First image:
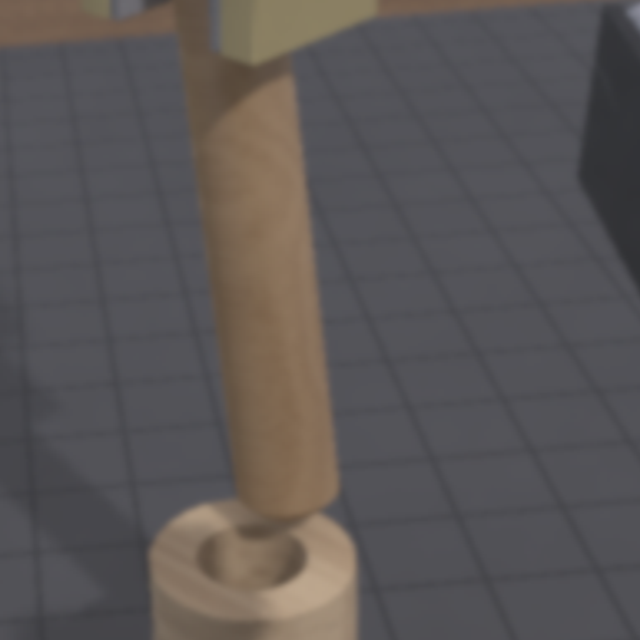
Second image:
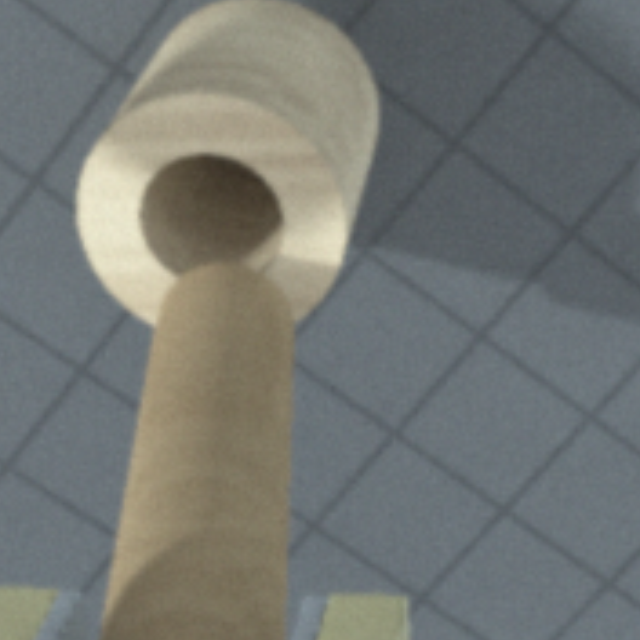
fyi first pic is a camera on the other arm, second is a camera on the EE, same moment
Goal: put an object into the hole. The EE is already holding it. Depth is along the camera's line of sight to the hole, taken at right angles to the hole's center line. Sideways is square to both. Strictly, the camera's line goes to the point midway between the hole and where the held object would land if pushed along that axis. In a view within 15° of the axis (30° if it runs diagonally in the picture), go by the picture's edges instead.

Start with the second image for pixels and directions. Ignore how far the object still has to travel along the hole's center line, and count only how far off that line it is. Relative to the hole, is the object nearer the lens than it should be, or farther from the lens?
Farther

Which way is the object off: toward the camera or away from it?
Away from the camera, 7.2 mm.

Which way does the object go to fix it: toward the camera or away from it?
Toward the camera, 7.2 mm.

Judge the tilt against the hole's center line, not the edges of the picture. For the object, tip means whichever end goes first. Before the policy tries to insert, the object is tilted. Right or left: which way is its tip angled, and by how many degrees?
Left, 6 degrees

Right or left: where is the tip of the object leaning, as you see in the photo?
left

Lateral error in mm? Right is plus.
4.9 mm

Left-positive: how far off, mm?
-4.9 mm
